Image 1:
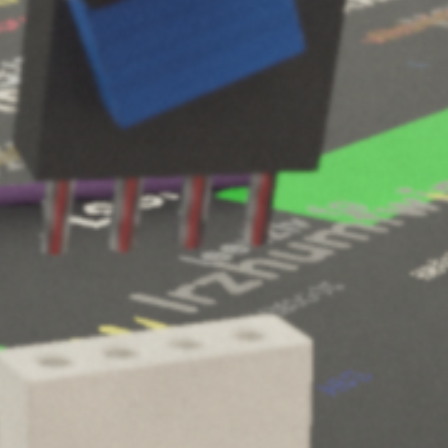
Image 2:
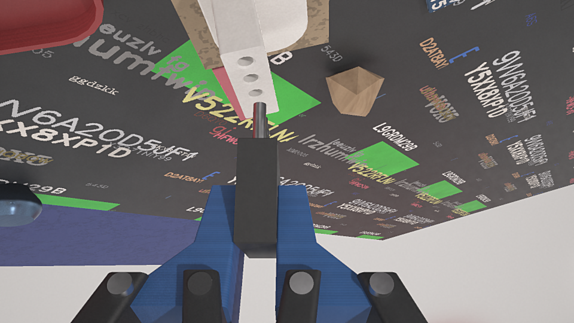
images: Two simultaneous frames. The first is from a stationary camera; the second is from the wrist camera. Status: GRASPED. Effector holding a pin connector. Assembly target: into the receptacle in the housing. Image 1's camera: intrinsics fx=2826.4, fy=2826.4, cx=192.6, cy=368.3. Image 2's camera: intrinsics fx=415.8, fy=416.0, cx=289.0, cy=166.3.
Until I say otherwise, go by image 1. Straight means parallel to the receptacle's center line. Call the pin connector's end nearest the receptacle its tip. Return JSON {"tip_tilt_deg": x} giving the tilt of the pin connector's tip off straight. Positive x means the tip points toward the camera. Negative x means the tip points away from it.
{"tip_tilt_deg": -10}
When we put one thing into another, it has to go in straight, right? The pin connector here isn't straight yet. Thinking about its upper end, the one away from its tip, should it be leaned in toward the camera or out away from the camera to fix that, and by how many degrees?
Out away from the camera, 10 degrees.
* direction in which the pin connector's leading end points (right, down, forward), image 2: [0.00, -0.95, 0.30]
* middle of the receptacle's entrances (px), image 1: (155, 346)
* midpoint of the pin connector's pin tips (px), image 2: (262, 124)
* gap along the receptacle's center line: 12.0 mm
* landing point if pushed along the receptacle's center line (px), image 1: (154, 345)
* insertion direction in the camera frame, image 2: [-0.20, -0.92, 0.34]
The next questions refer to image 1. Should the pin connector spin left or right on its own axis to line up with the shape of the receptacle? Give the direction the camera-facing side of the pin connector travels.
right
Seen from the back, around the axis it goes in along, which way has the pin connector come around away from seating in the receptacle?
Clockwise
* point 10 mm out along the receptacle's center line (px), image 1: (155, 262)
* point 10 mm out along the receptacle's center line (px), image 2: (259, 118)
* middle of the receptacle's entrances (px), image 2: (253, 87)
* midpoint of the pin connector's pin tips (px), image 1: (155, 244)
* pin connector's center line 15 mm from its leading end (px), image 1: (171, 122)
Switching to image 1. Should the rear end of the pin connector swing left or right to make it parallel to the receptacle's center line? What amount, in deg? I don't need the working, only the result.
left, 6°
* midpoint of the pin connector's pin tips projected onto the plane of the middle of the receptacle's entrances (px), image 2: (255, 86)
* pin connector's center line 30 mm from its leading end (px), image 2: (260, 235)
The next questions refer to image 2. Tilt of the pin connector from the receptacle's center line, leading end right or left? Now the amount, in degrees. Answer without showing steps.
right, 12°
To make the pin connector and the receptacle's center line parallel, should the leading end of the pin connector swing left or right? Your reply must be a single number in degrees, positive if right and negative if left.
-12
